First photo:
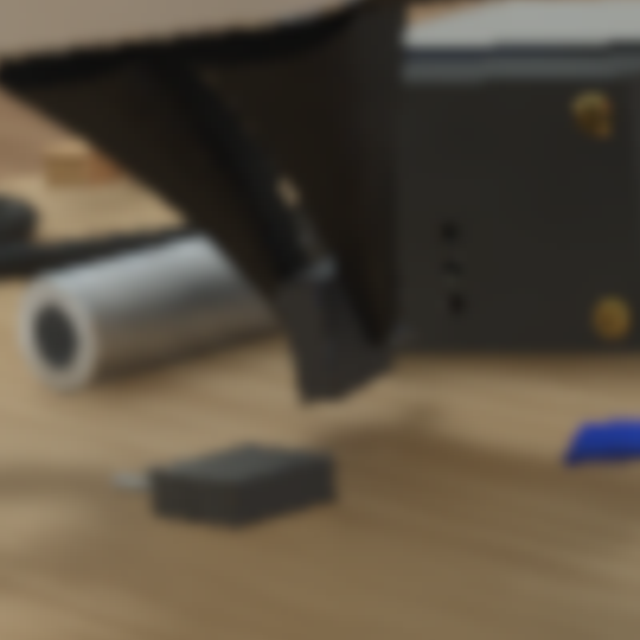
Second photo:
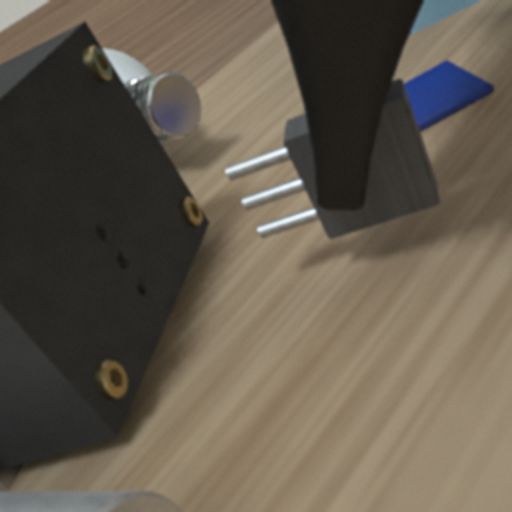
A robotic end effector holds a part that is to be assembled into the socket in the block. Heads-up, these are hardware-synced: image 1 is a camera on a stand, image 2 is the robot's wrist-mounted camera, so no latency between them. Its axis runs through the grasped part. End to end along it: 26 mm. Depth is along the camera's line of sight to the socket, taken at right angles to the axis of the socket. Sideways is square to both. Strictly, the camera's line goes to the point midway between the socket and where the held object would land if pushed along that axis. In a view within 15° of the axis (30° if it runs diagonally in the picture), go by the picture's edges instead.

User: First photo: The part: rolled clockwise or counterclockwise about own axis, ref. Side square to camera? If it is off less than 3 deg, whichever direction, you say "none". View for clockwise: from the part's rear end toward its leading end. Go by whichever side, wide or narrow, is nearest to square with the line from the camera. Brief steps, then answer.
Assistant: Across its leading end, its midline runs from (390, 252) to (406, 338)
Square to the camera, that would run from (377, 256) to (419, 335)
So it's rolled about 20° clockwise
So: clockwise

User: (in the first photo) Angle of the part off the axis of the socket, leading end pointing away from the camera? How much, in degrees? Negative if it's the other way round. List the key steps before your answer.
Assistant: If it were straight, the part would be seen about 33° from end-on
It's seen about 31° from end-on
Its rear end leans 33 - 31 = 2° toward the camera, so its leading end points away from the camera
So: +2

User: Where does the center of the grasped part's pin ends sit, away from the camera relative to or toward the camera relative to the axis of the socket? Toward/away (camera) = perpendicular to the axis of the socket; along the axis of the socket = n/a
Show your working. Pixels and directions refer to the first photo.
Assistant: The first photo: leading end at (398, 295), socket at (452, 268)
The second photo: leading end at (245, 203), socket at (123, 260)
Let g be the gap along the axis, d the offset away from the first photo's camera, and s the offset downward in the first photo
s ≈ 0.8 mm
In the first photo it looks 8.0 mm out along the axis: 0.53 g + 0.85 d = 8.0
In the second photo it looks 18.9 mm out along the axis: 0.85 g - 0.4 d + 0.35 s = 18.9
Solving: g = 20.4 mm, d = -3.3 mm
So: toward

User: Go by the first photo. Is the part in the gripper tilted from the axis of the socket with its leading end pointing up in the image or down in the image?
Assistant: up

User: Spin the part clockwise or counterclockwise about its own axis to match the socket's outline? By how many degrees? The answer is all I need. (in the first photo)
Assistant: 4 deg clockwise

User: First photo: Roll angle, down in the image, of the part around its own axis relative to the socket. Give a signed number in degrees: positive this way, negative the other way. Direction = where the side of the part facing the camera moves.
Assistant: -4
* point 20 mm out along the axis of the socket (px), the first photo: (379, 296)
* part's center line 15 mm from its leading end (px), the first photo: (347, 323)
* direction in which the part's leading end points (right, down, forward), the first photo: [0.39, -0.18, 0.90]
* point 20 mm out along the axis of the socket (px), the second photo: (238, 217)
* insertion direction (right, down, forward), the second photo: [-0.91, 0.25, 0.33]
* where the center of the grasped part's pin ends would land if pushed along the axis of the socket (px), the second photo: (128, 247)
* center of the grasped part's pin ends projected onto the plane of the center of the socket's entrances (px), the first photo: (472, 267)
